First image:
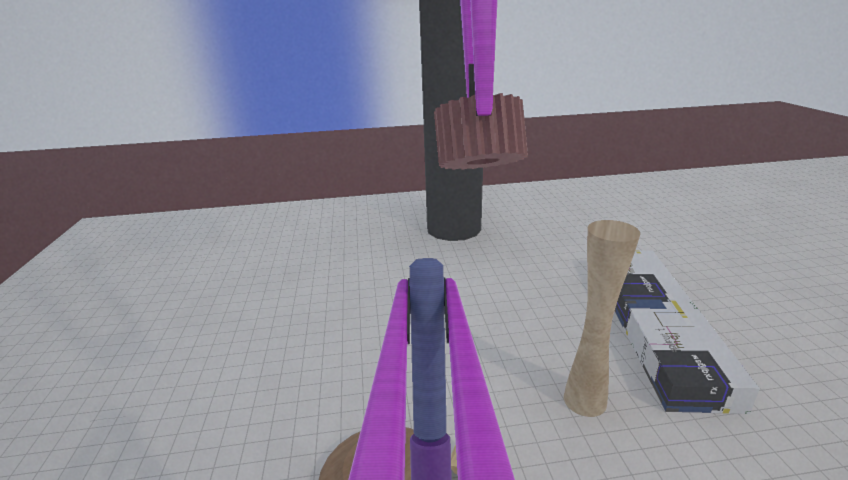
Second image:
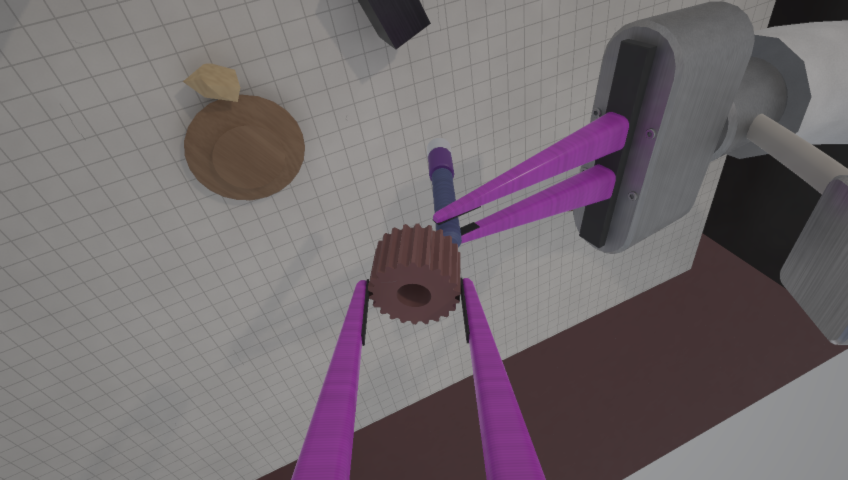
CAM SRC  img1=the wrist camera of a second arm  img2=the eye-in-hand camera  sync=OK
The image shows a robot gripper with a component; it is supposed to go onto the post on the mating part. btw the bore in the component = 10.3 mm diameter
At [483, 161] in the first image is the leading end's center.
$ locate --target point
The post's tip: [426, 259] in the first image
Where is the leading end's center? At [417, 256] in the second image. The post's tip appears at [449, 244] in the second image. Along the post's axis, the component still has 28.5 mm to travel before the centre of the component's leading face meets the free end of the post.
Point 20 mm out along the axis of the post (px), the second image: [453, 278]
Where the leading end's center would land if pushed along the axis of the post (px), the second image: [416, 206]

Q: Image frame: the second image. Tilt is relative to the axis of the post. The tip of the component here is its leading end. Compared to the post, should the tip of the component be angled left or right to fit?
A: Left.

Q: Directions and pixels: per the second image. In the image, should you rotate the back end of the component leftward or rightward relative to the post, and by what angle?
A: Rightward, 5°
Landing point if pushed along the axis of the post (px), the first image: [484, 253]
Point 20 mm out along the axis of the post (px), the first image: [424, 189]

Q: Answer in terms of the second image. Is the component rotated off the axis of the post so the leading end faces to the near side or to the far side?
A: Near side

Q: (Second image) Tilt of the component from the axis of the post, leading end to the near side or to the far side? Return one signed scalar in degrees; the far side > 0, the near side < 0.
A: -4

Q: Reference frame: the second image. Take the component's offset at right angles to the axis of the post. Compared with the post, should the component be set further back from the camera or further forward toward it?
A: Further back

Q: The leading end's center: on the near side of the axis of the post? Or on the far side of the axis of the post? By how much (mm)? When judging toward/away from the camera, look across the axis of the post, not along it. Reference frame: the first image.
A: 13.4 mm to the far side

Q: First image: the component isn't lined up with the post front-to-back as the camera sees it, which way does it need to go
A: forward, toward the camera

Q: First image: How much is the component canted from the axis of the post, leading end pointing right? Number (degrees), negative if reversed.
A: 4

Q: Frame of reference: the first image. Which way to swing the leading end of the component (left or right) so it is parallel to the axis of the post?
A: Left
